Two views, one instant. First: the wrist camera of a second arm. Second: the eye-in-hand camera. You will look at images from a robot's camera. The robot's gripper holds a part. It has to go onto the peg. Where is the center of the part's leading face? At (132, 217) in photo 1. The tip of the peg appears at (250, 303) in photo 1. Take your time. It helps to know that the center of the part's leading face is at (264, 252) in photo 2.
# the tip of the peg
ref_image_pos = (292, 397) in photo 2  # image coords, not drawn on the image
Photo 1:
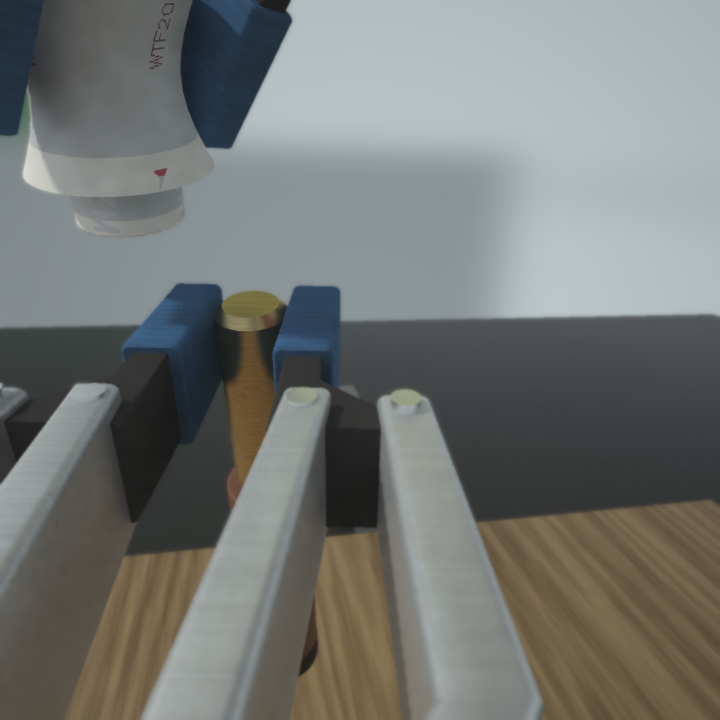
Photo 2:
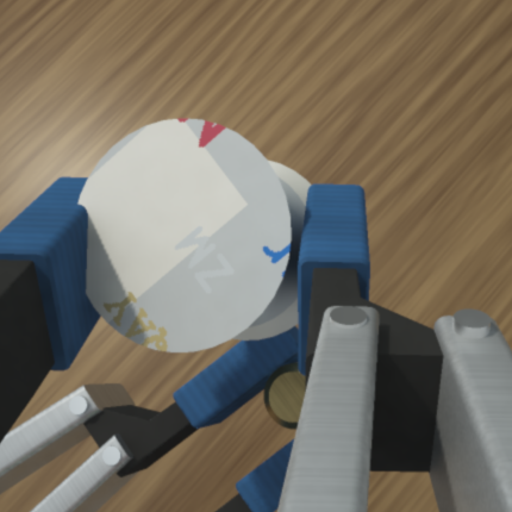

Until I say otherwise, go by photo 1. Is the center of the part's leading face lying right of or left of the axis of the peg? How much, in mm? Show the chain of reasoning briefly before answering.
Leading end at (132, 217), peg at (250, 303)
Gap along the axis ≈ 11.9 mm
Pushed straight on, it lands at (142, 265)
Its miss has a component of 100.4 px left
Scale that way ≈ 4.58 px/mm
Offset = 100.4 / 4.58 = 21.9 mm
Answer: left, 21.9 mm
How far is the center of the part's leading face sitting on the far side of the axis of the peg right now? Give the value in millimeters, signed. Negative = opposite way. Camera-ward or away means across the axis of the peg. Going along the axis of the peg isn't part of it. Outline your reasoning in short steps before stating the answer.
Photo 1: leading end at (132, 217), peg at (250, 303)
Photo 2: leading end at (264, 252), peg at (292, 397)
Let g be the gap along the axis, d the offset away from photo 1's camera, and s the offset to the right in photo 1
s ≈ -21.9 mm
In photo 1 it looks 21.6 mm out along the axis: 0.88 g + 0.46 d + 0.05 s = 21.6
In photo 2 it looks -5.1 mm out along the axis: 0.29 g - 0.79 d - 0.54 s = -5.1
Solving: g = 12.2 mm, d = 25.9 mm
Answer: 25.9
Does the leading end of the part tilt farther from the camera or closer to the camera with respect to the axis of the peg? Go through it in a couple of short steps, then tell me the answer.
If it were straight, the part would be seen about 71° from end-on
It's seen about 69° from end-on
Its tail end leans 71 - 69 = 2° closer to the camera, so its leading end points farther from the camera
Answer: farther
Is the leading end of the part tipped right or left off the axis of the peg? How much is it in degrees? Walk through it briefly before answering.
Leading end at (132, 217)
30 mm back along its center line: (104, 71)
If it were straight, that would be at (101, 70)
The difference has a component of 3.0 px right
At about 5.4 px/mm, that's 3.0 / 5.4 = 0.6 mm
Its tail end leans asin(0.6 / 30) = 1° that way, so its leading end points left
Answer: left, 1°
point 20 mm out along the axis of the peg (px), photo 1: (241, 212)
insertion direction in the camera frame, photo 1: [-0.02, 0.83, 0.56]
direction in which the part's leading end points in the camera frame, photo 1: [-0.04, 0.82, 0.57]
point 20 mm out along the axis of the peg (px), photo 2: (267, 407)
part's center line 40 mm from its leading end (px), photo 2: (189, 237)
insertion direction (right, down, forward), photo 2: [0.20, 0.05, 0.98]
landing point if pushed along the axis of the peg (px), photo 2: (279, 257)
